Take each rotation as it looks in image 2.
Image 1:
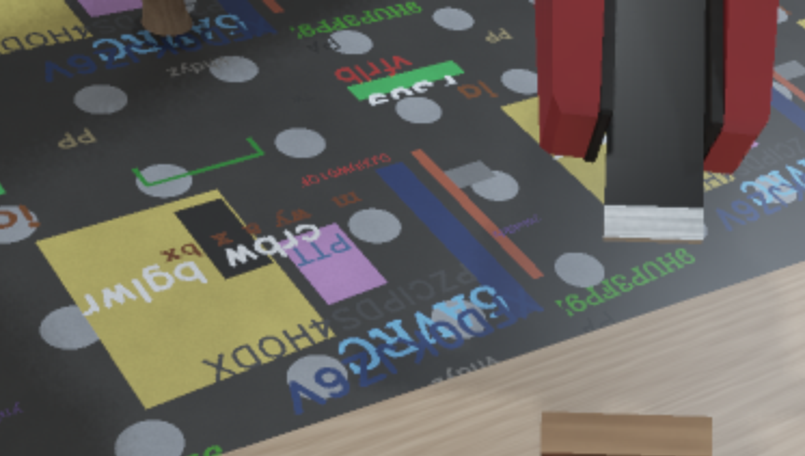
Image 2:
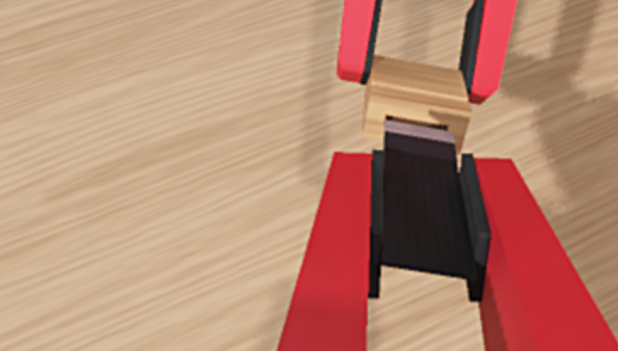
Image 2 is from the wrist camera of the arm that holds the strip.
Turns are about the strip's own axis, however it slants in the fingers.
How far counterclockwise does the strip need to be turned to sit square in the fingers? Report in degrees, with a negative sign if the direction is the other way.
8
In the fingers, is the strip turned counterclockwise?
No
